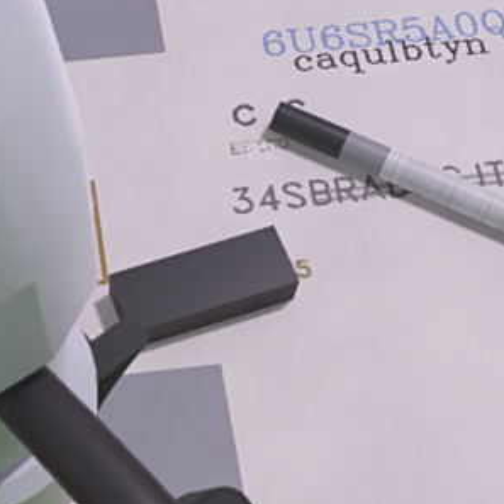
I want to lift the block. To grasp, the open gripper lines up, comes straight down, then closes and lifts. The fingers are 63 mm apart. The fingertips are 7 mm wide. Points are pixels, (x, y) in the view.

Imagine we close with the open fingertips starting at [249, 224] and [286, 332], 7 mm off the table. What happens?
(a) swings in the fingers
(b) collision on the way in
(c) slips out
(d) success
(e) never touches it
d
